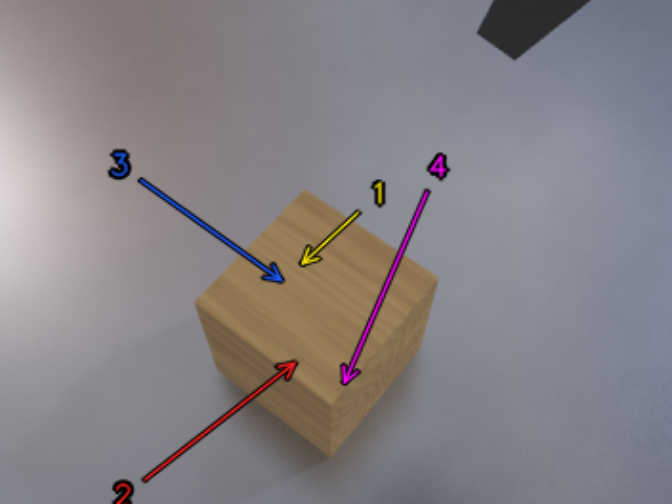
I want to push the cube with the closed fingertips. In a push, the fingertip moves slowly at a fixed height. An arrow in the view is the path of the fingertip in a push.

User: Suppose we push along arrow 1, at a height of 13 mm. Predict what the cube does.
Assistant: It slides, and turns counterclockwise by about 10° (seen from above).
